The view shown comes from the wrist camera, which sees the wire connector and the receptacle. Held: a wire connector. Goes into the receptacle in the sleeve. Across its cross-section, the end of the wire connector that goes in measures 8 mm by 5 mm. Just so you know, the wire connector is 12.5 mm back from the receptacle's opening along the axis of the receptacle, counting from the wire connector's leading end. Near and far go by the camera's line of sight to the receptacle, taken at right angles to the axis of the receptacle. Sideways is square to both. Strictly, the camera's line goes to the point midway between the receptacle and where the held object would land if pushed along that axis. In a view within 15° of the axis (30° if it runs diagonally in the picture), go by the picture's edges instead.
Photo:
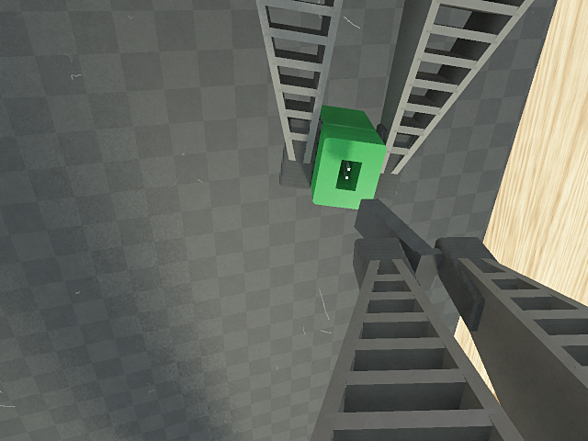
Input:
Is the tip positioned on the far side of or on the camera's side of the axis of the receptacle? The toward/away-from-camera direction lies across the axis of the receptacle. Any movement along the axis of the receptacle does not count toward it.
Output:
Far side
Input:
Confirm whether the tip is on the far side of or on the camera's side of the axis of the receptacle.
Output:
Far side
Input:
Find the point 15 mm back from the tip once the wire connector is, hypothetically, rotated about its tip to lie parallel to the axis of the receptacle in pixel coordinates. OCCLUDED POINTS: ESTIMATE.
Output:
(376, 244)
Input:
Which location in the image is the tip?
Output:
(365, 212)
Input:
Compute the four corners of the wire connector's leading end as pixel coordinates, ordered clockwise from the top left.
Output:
(360, 198), (377, 198), (370, 225), (353, 226)
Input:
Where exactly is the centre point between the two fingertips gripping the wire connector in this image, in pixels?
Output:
(415, 251)
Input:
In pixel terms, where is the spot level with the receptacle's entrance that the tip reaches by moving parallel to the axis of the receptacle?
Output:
(357, 190)
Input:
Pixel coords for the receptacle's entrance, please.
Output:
(348, 175)
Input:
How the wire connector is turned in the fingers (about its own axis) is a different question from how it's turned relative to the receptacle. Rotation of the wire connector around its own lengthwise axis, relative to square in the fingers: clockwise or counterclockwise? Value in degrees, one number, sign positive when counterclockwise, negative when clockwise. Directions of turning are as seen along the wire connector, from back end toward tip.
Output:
-9
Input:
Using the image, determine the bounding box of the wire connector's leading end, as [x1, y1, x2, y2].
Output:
[353, 198, 377, 226]
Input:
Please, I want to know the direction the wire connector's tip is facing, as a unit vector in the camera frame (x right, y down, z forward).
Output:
[-0.34, -0.50, 0.80]
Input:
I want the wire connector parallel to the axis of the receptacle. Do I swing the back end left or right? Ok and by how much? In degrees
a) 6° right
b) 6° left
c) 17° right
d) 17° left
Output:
d
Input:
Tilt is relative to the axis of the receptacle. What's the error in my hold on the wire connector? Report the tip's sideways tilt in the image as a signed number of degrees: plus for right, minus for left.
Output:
-17°
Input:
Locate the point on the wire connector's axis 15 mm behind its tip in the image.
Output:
(396, 244)
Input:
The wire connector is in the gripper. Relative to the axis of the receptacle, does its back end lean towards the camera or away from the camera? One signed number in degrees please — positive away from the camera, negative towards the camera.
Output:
9
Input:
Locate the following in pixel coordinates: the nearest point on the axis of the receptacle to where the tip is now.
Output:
(355, 196)
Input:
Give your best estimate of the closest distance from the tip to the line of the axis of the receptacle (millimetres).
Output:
5.4
